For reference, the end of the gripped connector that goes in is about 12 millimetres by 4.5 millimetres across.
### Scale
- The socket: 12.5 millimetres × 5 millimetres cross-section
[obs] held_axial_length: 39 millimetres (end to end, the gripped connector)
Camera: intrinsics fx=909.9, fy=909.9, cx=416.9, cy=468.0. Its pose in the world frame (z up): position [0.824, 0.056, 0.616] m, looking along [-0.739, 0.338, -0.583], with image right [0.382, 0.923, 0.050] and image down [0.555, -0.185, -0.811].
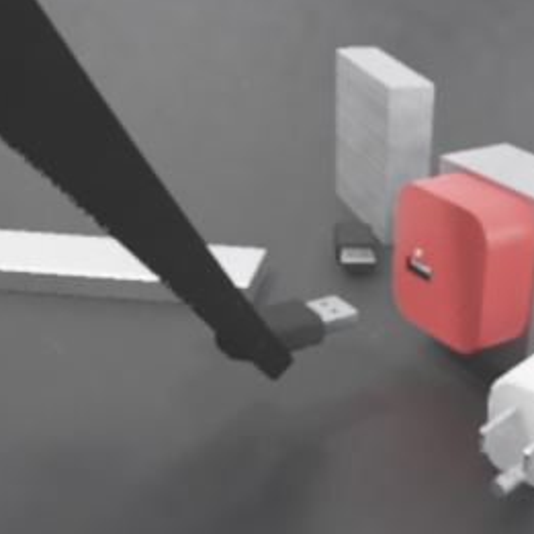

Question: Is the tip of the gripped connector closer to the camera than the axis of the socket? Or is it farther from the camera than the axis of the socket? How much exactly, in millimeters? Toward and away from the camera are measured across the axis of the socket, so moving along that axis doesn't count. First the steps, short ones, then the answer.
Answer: Tip at [346, 310], socket at [418, 269]
Gap along the axis ≈ 29.6 mm
Pushed straight in, it lands at [428, 287]
Its miss has a component of 5.1 px closer to the camera
Scale that way ≈ 1.9 px/mm
Offset = 5.1 / 1.9 = 2.7 mm
=> Closer, 2.7 mm

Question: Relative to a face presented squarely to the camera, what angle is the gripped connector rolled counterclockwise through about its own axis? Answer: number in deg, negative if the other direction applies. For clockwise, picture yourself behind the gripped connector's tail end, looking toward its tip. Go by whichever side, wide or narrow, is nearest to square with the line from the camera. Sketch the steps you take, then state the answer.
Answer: Across its tip, its midline runs from [346, 317] to [346, 303]
Square to the camera, that would run from [348, 318] to [343, 302]
So it's rolled about 30° clockwise
=> -30

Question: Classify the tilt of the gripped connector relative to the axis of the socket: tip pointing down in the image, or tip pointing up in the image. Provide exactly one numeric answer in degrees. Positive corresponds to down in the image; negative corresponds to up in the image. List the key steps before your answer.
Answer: Tip at [346, 310]
30 mm back along its center line: [252, 336]
If it were straight, that would be at [252, 336]
The difference has a component of 0.0 px down in the image
At about 3.79 px/mm, that's 0.0 / 3.79 = 0.0 mm
Its tail end leans asin(0.0 / 30) = 0° that way
=> 0

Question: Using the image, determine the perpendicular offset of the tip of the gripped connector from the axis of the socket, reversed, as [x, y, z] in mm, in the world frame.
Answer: [-5.1, -1.3, 3.9]

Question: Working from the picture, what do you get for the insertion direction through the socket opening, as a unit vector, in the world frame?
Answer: [-0.25, 0.97, 0.00]

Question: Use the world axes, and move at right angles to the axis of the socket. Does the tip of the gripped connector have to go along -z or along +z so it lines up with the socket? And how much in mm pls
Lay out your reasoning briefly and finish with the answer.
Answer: Move down in the image ≈ -6.0 mm, along [0.48, 0.13, -0.87]
Move farther from the camera ≈ 2.7 mm, along [-0.84, -0.22, -0.49]
z: -6.0 × -0.87 + 2.7 × -0.49 = 3.9 mm
=> +z, 3.9 mm

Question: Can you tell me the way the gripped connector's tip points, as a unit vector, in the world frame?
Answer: [-0.25, 0.97, 0.00]

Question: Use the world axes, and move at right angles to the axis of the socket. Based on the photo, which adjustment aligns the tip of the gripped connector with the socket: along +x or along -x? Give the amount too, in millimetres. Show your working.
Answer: Move down in the image ≈ -6.0 mm, along [0.48, 0.13, -0.87]
Move farther from the camera ≈ 2.7 mm, along [-0.84, -0.22, -0.49]
x: -6.0 × 0.48 + 2.7 × -0.84 = -5.1 mm
=> -x, 5.1 mm

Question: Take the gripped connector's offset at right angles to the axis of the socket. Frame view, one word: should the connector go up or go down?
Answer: up
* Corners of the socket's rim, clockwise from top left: [406, 254], [431, 269], [430, 284], [405, 270]
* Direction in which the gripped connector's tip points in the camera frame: [0.80, -0.32, 0.51]
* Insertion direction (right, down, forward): [0.80, -0.32, 0.51]
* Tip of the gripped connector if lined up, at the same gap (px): [336, 290]
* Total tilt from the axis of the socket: 0 degrees
